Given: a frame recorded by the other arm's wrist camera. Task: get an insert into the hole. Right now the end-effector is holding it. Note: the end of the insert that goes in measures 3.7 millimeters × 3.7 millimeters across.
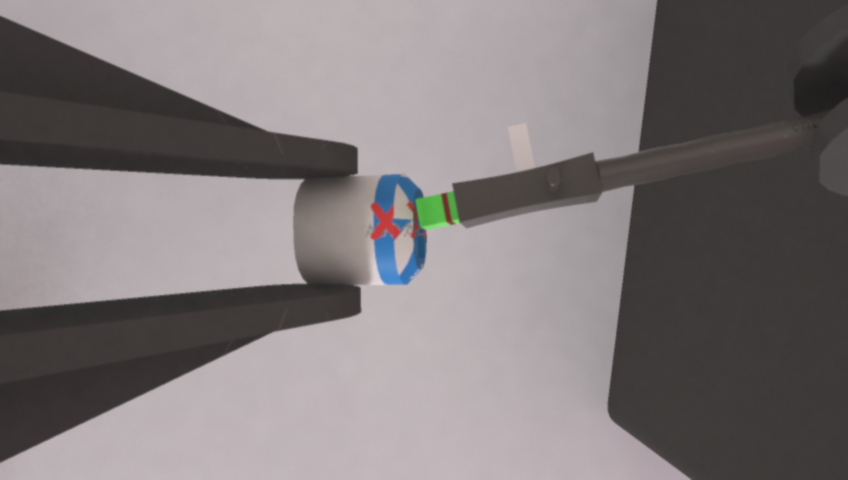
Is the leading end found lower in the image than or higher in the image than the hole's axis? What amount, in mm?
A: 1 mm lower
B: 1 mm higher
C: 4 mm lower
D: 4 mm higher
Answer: D
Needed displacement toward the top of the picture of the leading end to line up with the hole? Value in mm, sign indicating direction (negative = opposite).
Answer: -4
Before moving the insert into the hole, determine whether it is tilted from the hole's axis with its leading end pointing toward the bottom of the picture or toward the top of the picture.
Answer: Down
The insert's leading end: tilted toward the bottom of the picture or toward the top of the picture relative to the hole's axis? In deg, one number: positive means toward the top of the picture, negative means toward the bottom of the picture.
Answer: -10
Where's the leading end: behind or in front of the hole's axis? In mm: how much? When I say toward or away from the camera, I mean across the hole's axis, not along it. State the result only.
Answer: 4 mm in front
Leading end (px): x=420, y=215
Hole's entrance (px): x=421, y=244
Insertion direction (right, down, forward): [-0.98, 0.02, 0.21]
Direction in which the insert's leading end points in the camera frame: [-0.96, 0.20, 0.19]
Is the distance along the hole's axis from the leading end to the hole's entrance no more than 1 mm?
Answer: Yes
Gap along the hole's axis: 1 mm
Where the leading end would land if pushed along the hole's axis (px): x=413, y=215
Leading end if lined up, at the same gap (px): x=428, y=244
